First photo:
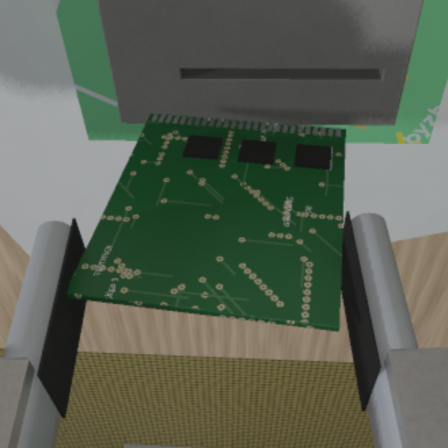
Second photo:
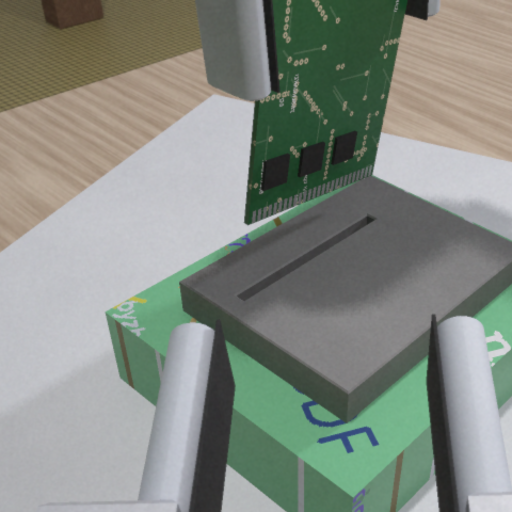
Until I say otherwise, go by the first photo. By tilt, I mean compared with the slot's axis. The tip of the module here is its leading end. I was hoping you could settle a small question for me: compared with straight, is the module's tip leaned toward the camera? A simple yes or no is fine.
No
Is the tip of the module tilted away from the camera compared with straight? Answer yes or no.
yes
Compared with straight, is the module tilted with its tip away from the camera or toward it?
It's tilted with its tip away from the camera.
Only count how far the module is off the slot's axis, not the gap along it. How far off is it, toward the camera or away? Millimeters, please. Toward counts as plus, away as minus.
-8 mm
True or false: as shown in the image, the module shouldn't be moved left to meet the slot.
True
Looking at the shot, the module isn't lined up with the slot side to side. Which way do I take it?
Right
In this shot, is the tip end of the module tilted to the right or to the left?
It's tilted to the right.
